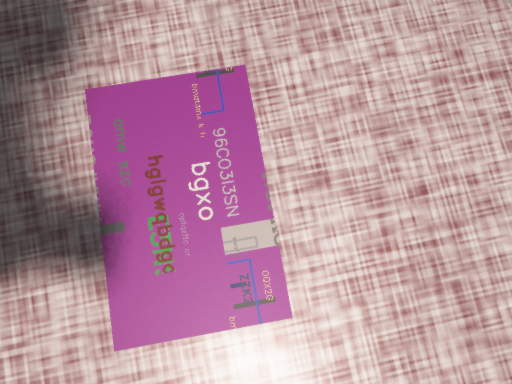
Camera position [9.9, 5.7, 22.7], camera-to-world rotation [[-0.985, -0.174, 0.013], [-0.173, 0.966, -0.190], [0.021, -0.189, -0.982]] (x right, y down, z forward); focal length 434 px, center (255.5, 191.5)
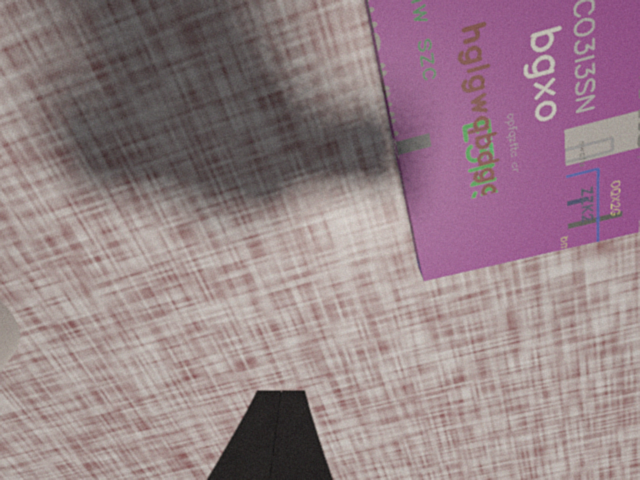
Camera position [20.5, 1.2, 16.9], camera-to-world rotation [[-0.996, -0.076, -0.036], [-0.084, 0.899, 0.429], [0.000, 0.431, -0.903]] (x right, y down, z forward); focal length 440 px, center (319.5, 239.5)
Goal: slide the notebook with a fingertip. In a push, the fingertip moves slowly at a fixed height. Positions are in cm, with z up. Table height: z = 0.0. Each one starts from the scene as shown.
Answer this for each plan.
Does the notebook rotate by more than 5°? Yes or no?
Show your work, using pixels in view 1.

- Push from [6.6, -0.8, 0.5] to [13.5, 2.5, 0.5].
Center of mass: [185, 200]
Path: [330, 163] to [188, 199]
The line of the push goes through the center of mass.
That leaves almost no lever to turn it.
Answer: No

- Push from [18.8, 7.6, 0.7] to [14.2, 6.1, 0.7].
Center of mass: [185, 200]
Path: [62, 281] to [160, 267]
Looking along the push, its line passes 3.2 cm right of the center of mass.
Pushing on the right turns it counterclockwise.
Answer: Yes

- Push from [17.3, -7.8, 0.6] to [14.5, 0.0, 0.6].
Center of mass: [185, 200]
Path: [159, 10] to [180, 151]
Looking along the push, its line passes 0.1 cm left of the center of mass.
That leaves almost no lever to turn it.
Answer: No

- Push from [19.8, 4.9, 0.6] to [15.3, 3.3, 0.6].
Center of mass: [185, 200]
Path: [57, 224] to [150, 208]
Looking along the push, its line passes 0.1 cm right of the center of mass.
That leaves almost no lever to turn it.
Answer: No

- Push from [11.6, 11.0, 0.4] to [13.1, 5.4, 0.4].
Center of mass: [185, 200]
Path: [193, 379] to [186, 258]
Looking along the push, its line passes 0.1 cm left of the center of mass.
That leaves almost no lever to turn it.
Answer: No
